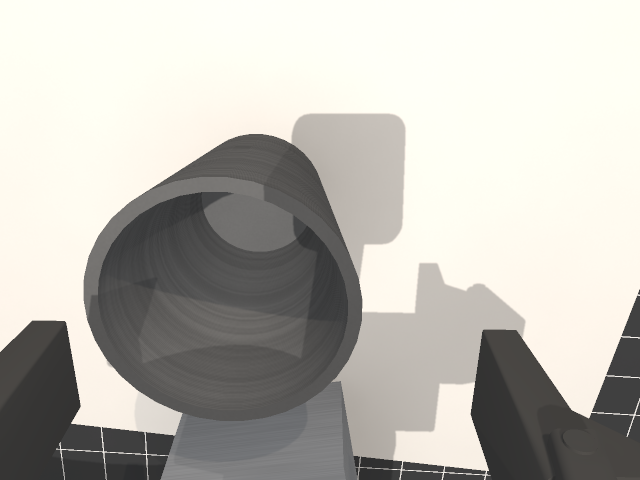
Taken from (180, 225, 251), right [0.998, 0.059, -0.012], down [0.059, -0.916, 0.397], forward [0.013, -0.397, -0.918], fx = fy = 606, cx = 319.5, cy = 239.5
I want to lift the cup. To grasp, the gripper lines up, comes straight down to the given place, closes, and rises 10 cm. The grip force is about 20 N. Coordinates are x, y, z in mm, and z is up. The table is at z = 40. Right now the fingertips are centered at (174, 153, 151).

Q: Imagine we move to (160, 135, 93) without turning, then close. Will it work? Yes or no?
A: Yes
